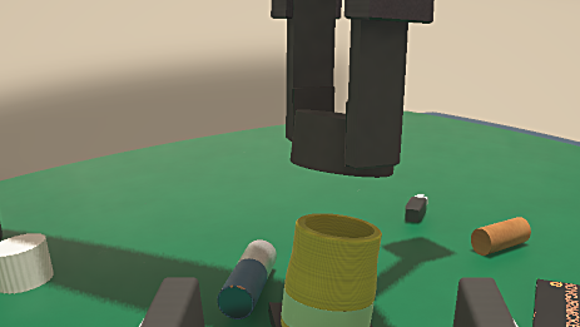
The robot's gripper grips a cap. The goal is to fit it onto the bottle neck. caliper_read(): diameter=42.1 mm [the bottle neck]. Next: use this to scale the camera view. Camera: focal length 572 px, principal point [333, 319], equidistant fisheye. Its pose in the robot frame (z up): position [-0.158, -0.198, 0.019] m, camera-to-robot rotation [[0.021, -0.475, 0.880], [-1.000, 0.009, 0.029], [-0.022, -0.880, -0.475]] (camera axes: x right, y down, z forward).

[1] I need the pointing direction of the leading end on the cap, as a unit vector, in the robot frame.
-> [-0.08, 0.15, -0.99]
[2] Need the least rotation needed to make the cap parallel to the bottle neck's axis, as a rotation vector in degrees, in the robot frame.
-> [0, -2, 0]
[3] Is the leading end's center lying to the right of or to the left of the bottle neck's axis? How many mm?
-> 2.9 mm left
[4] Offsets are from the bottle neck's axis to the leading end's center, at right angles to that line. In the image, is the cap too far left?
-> Yes
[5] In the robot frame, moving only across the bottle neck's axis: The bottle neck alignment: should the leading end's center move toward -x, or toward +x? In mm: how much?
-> 1.0 mm +x
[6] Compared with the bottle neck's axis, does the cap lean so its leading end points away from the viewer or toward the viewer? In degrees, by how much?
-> 2.5° toward
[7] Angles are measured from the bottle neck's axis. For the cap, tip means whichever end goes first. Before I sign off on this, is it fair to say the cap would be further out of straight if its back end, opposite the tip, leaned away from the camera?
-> Yes
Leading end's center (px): [341, 166]
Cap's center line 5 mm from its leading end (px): [343, 156]
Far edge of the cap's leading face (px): [342, 160]
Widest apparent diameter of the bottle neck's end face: 83 px
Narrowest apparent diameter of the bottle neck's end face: 24 px
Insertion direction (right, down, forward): [-0.13, 0.89, 0.44]
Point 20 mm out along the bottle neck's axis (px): [345, 185]
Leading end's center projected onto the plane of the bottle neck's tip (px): [333, 225]
